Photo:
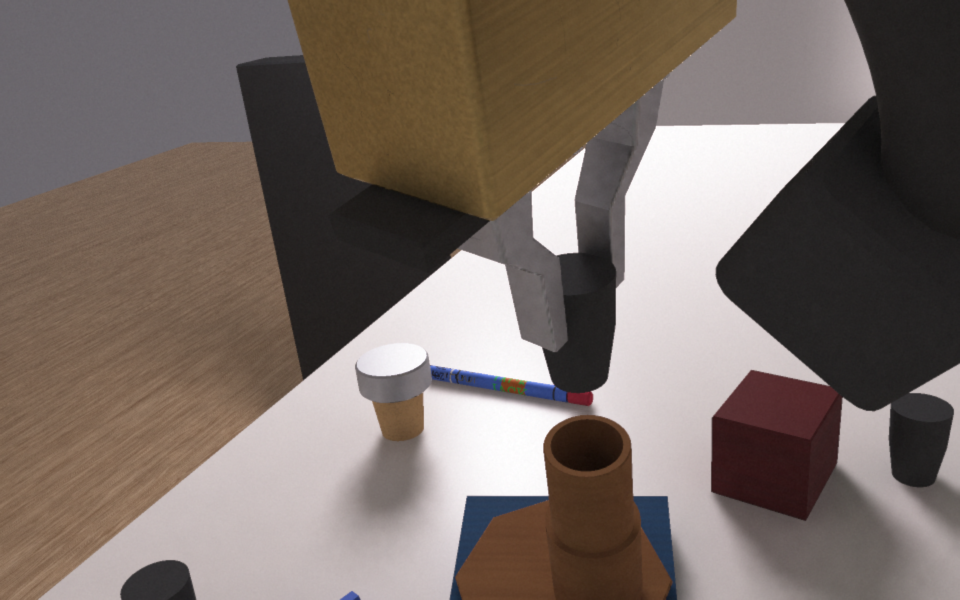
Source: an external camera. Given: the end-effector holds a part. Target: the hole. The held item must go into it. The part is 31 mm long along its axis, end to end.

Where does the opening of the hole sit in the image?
[586, 444]
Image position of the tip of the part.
[579, 375]
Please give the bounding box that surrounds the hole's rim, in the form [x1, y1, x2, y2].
[550, 419, 623, 471]
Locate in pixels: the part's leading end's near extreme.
[580, 393]
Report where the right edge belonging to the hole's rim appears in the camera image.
[623, 442]
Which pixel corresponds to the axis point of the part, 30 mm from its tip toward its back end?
[572, 276]
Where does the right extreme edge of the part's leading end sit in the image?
[608, 373]
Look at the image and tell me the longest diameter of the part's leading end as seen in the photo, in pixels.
58 px
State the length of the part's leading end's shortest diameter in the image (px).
34 px
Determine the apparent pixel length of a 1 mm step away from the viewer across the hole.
2.6
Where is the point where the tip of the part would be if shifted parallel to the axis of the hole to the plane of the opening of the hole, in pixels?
[585, 447]
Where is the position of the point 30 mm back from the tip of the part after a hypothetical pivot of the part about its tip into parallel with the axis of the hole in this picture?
[571, 281]
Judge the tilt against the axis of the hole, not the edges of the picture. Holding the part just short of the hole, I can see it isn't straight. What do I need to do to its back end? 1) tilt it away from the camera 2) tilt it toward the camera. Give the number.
2
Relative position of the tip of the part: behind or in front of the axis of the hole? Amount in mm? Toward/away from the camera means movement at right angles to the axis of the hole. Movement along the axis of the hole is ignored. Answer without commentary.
in front, 1.3 mm
